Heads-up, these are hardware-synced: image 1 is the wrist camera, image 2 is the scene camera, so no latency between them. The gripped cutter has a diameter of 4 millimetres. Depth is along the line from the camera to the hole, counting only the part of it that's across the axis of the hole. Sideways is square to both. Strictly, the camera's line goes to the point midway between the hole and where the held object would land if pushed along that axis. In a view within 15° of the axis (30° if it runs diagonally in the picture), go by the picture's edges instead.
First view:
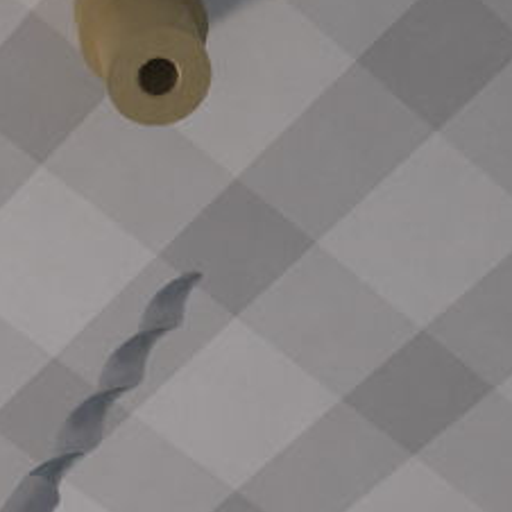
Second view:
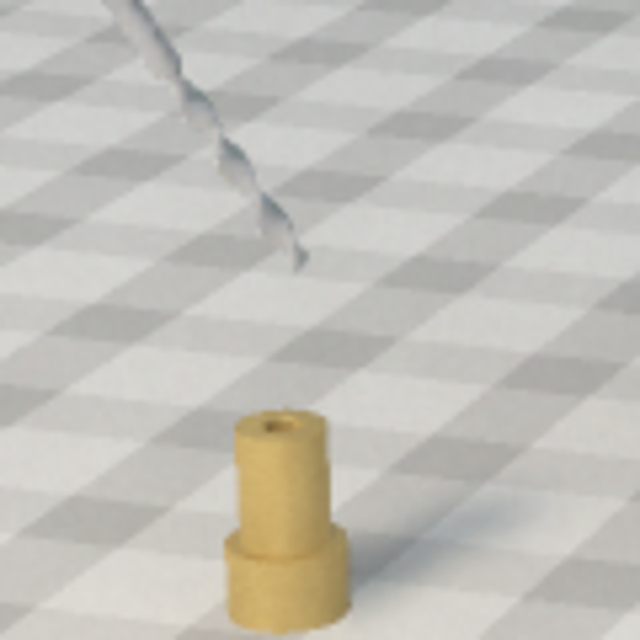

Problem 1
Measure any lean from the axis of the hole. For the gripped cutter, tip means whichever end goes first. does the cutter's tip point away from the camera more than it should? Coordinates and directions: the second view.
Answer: yes

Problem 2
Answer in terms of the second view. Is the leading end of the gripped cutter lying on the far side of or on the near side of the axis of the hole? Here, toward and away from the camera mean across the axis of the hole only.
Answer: Near side

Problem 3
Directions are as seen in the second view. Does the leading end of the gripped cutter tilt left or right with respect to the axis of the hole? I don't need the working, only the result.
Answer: Right
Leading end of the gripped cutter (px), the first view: (187, 280)
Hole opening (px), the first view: (158, 77)
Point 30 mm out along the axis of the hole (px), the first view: (195, 183)
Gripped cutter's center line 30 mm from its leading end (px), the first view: (61, 460)
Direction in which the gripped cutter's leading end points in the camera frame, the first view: [0.52, -0.57, 0.64]
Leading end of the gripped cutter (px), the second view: (300, 262)
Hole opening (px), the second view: (280, 425)
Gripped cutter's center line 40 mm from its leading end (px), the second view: (145, 35)
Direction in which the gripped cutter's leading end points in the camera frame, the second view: [0.32, 0.71, 0.63]
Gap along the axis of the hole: 26.8 mm
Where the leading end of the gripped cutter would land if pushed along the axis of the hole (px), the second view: (309, 455)
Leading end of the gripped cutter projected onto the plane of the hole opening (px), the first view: (157, 176)
